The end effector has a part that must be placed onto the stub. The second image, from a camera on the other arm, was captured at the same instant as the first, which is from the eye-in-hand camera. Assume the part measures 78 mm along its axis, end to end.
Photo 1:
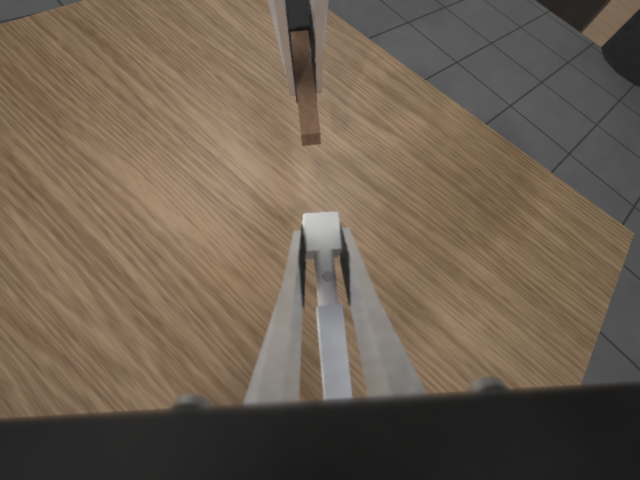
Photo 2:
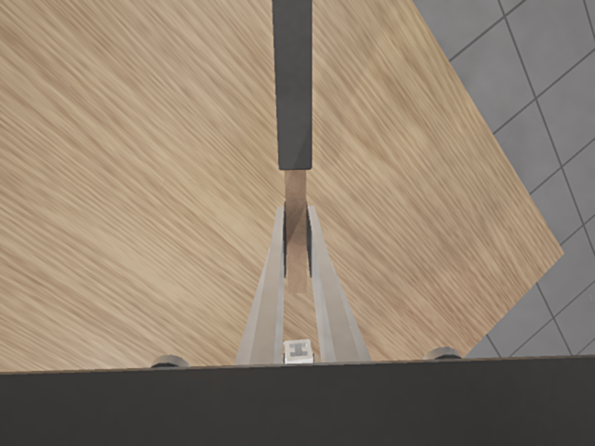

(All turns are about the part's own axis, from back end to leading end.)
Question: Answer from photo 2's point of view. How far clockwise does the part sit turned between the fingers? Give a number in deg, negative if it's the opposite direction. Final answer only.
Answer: -4
